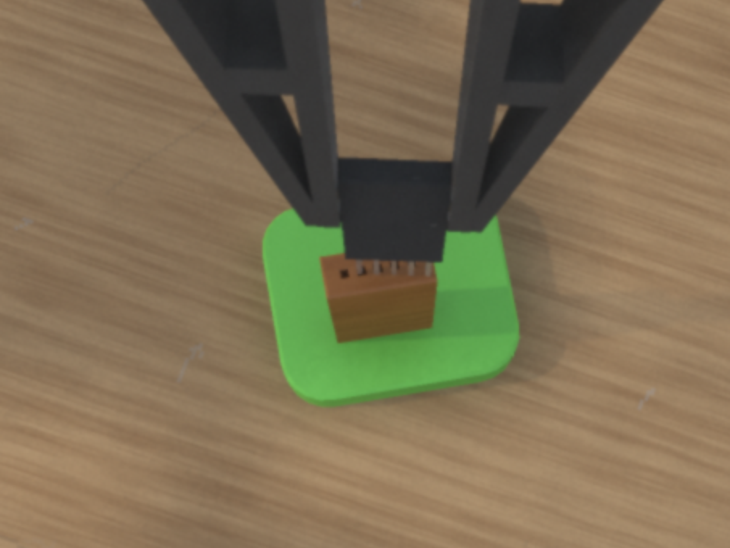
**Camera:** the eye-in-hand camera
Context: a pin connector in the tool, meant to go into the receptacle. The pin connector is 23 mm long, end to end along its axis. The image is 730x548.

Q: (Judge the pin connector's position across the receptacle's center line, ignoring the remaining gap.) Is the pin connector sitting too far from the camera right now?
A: No

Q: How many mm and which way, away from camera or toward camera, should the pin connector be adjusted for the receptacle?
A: 1 mm away from the camera.

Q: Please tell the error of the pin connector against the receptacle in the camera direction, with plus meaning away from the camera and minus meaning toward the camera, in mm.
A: -1 mm

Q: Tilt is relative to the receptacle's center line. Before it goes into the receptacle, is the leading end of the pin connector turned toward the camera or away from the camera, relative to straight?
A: toward

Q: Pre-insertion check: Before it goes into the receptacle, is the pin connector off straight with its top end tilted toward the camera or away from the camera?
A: Its top end is tilted 6° away from the camera.

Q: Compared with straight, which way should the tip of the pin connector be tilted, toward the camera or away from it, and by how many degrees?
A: Away from the camera, 6°

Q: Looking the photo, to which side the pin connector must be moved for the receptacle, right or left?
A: Left

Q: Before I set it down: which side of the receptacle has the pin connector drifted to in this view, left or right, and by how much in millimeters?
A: Right, 2 millimeters

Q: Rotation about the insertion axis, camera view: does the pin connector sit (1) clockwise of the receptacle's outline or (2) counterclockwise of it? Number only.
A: 1
